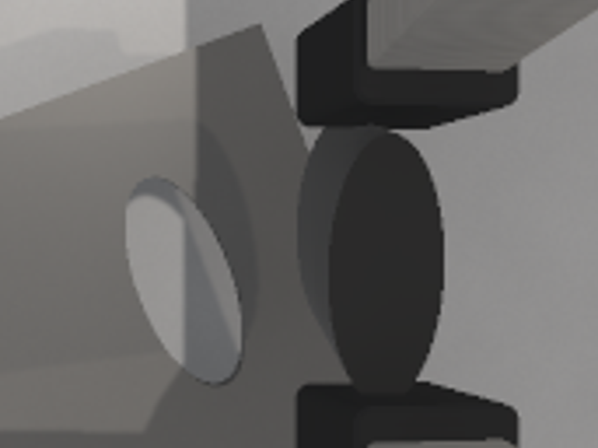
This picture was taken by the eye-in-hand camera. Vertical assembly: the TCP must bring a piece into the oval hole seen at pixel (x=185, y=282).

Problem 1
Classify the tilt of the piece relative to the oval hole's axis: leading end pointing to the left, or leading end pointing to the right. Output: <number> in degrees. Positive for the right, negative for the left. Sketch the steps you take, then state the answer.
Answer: Leading end at [344, 227]
30 mm back along its center line: [379, 263]
If it were straight, that would be at [399, 236]
The difference has a component of 19.4 px to the left
At about 9.28 px/mm, that's 19.4 / 9.28 = 2.1 mm
Its rear end leans asin(2.1 / 30) = 4° that way, so its leading end points to the right
Answer: 4
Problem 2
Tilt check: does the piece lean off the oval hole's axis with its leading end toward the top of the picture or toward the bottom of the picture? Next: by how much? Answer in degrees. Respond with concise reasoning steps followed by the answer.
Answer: Leading end at [344, 227]
30 mm back along its center line: [379, 263]
If it were straight, that would be at [399, 236]
The difference has a component of 26.6 px toward the bottom of the picture
At about 9.51 px/mm, that's 26.6 / 9.51 = 2.8 mm
Its rear end leans asin(2.8 / 30) = 5° that way, so its leading end points toward the top of the picture
Answer: Up, 5 deg
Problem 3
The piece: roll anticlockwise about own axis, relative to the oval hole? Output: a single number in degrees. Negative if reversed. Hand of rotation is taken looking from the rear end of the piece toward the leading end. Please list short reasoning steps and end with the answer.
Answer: Across its leading end, its midline runs from [342, 335] to [347, 117]
Matched to the oval hole, that would run from [381, 327] to [307, 124]
So it's rolled about 21° clockwise
Answer: -21
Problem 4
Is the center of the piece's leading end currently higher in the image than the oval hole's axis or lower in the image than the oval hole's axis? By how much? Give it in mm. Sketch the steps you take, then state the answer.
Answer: Leading end at [344, 227], oval hole at [185, 282]
Gap along the axis ≈ 7.6 mm
Pushed straight in, it lands at [333, 225]
Its miss has a component of 55.9 px toward the top of the picture
Scale that way ≈ 7.82 px/mm
Offset = 55.9 / 7.82 = 7.1 mm
Answer: Higher, 7.1 mm
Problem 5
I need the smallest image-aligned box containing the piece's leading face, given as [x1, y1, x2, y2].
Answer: [296, 116, 392, 335]
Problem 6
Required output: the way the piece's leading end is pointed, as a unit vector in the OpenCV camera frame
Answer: [-0.11, -0.14, 0.98]
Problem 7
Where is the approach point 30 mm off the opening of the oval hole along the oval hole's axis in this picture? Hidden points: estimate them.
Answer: [211, 301]
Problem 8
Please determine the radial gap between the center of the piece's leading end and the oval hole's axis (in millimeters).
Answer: 20.4 mm
